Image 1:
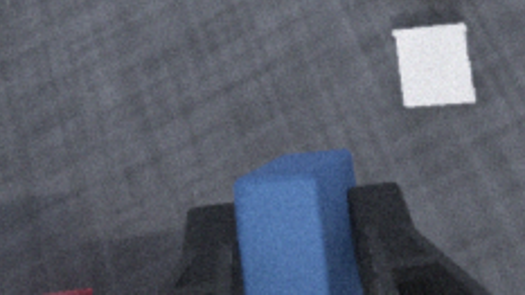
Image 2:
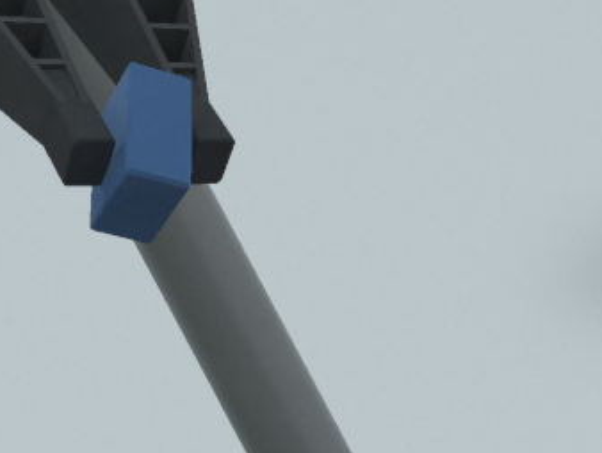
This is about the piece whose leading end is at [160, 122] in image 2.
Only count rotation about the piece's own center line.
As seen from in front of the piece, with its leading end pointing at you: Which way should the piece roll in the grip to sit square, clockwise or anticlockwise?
Anticlockwise
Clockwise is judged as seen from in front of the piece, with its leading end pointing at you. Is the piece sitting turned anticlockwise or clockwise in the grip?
Clockwise
